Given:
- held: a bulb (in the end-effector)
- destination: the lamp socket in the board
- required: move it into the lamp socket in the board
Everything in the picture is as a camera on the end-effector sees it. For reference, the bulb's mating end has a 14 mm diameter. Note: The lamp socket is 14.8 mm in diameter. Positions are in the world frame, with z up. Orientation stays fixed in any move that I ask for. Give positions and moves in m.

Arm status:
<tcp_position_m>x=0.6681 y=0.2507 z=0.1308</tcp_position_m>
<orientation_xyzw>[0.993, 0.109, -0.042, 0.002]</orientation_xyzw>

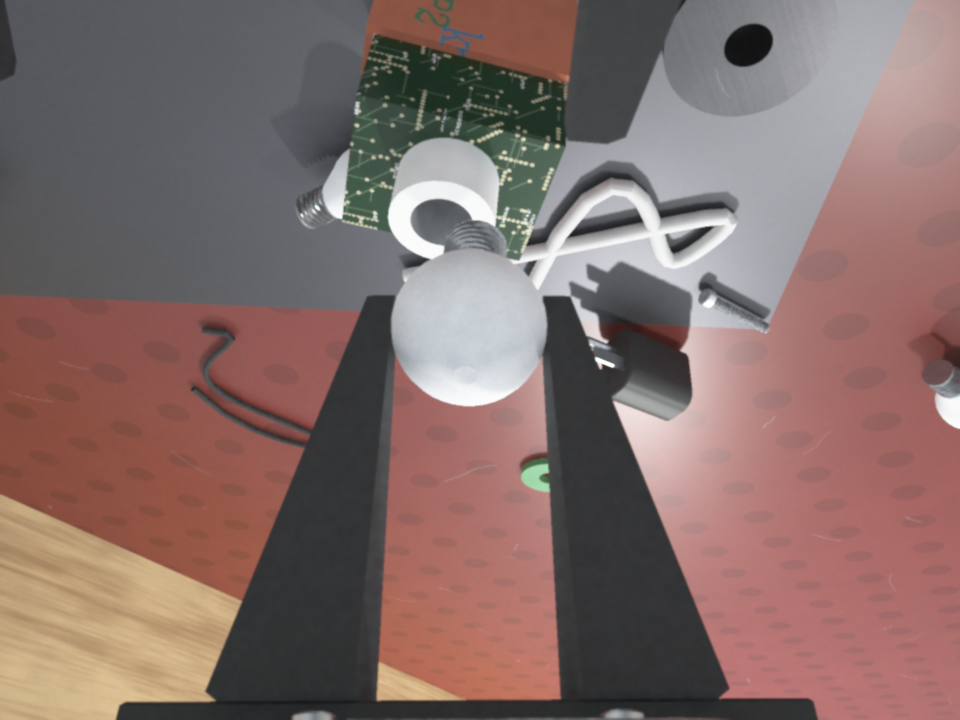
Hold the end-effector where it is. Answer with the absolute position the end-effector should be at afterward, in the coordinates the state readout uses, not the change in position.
x=0.6681 y=0.2507 z=0.1308

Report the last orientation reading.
[0.993, 0.109, -0.042, 0.002]

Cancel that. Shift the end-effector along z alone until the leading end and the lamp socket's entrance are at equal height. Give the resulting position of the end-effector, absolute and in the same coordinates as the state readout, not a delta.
x=0.6681 y=0.2507 z=0.1209
